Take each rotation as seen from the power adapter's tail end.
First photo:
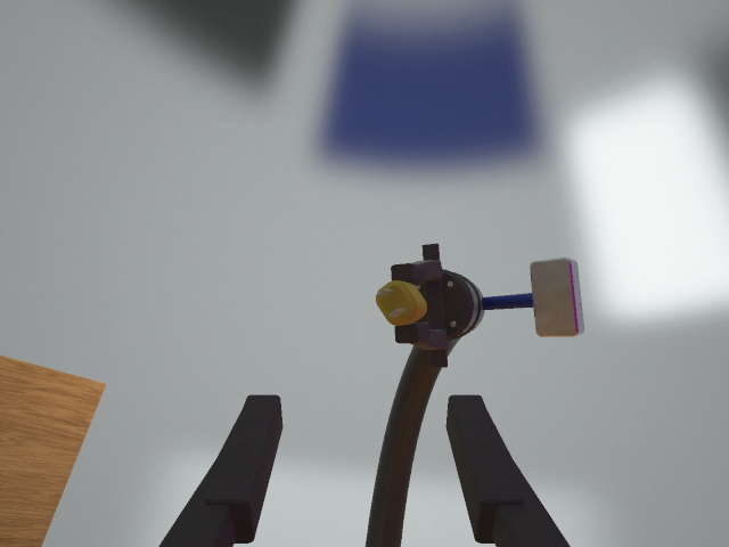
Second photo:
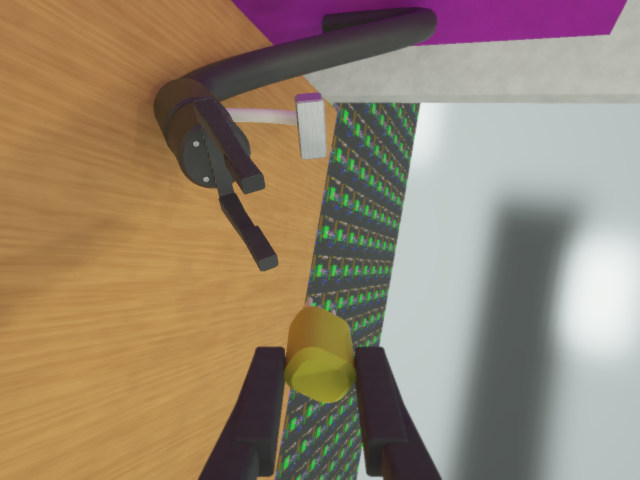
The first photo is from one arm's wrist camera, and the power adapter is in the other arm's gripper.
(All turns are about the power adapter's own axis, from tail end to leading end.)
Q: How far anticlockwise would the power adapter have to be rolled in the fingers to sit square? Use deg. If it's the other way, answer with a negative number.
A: 31

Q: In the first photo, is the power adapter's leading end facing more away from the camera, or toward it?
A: toward

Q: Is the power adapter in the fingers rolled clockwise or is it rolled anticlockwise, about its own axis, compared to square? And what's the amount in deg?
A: clockwise, 31°
